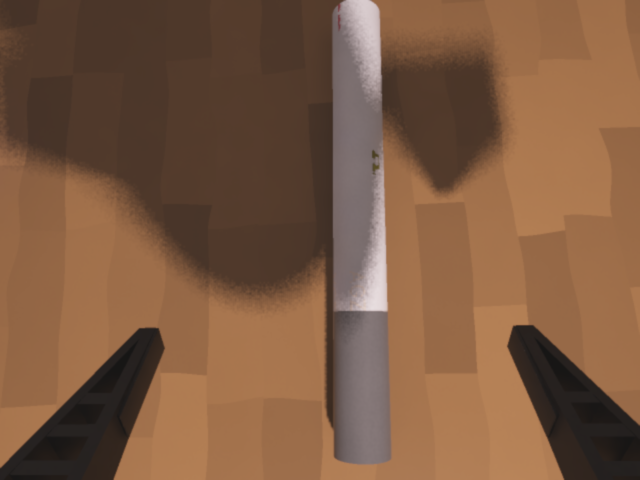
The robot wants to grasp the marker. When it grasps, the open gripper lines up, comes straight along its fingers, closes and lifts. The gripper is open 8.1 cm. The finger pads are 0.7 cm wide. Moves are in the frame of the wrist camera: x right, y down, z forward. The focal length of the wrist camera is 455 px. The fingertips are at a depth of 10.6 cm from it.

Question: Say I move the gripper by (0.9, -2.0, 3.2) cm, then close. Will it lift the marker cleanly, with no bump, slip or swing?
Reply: Yes.

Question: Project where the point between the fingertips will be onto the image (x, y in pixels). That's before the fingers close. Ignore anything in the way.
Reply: (360, 249)
